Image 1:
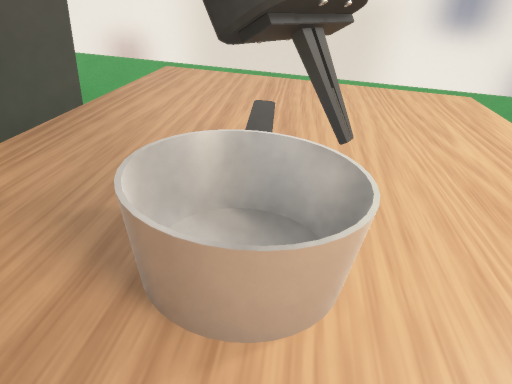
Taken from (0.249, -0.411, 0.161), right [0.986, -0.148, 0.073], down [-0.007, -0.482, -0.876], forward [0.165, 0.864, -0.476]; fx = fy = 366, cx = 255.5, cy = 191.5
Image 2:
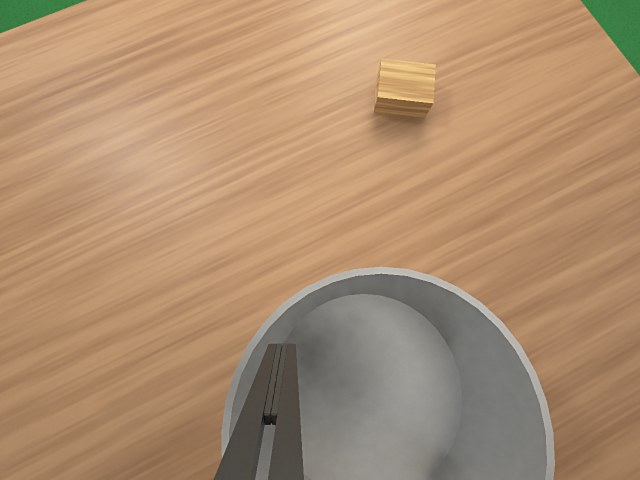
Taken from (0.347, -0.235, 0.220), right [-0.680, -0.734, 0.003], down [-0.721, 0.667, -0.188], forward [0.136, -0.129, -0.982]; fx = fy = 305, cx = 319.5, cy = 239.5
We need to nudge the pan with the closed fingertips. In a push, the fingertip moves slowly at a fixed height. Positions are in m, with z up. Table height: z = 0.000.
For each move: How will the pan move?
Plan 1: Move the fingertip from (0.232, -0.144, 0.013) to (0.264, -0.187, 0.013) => It slides along with almost no turn.
